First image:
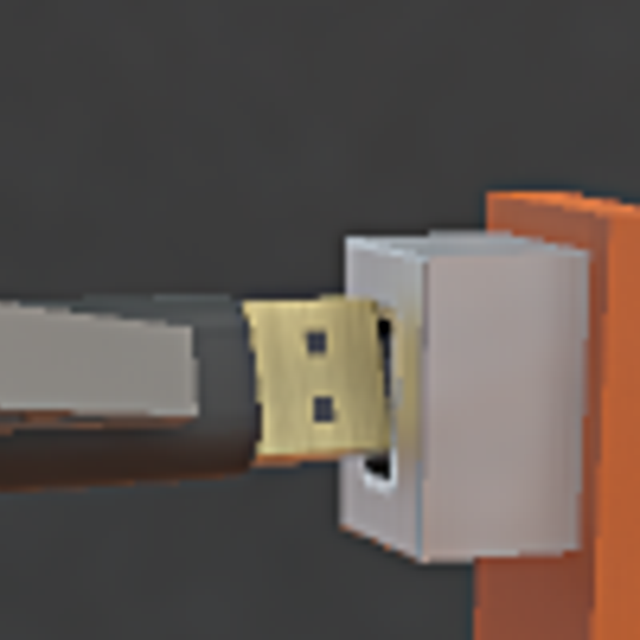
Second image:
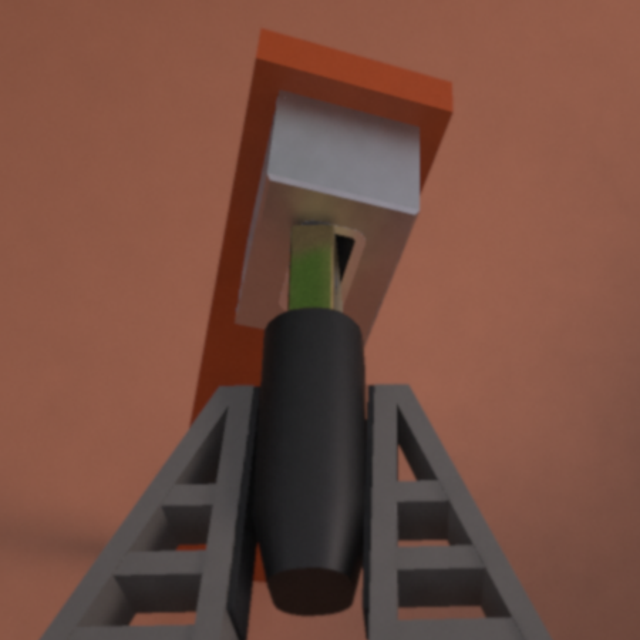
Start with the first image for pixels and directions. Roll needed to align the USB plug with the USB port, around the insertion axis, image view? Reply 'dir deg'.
cw 17

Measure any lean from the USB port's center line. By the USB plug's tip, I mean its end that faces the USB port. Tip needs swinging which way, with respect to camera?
Toward the camera.

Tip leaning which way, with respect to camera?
Away from the camera.

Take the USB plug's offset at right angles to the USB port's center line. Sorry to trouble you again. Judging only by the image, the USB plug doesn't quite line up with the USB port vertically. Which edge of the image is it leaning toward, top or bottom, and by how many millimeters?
Top, 2 mm

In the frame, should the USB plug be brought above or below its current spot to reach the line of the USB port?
Below
